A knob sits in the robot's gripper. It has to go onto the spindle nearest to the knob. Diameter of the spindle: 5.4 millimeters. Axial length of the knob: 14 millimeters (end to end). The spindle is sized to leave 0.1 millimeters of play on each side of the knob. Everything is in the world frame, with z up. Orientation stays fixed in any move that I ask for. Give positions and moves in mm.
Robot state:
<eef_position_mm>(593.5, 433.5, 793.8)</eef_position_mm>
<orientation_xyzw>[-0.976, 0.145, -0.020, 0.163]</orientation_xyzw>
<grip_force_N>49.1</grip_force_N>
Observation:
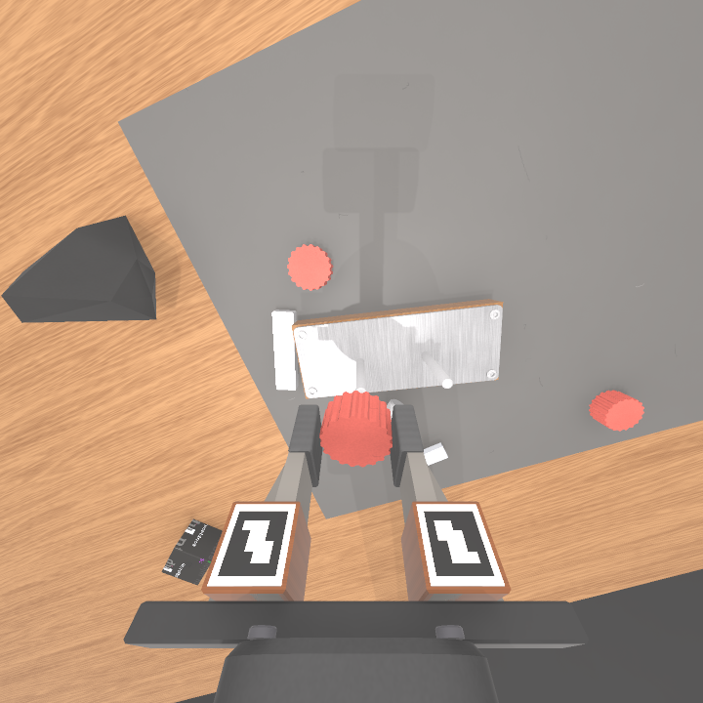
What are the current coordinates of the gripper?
(593.5, 433.5, 793.8)

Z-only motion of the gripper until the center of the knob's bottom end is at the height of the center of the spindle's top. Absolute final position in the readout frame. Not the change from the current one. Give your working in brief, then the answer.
Now at (593.5, 433.5, 793.8)
Move by (0.0, 0.0, -20.2)
x: 593.5 + 0.0 = 593.5
y: 433.5 + 0.0 = 433.5
z: 793.8 - 20.2 = 773.6
=> (593.5, 433.5, 773.6)

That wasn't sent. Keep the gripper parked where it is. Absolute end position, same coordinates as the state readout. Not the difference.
(593.5, 433.5, 793.8)
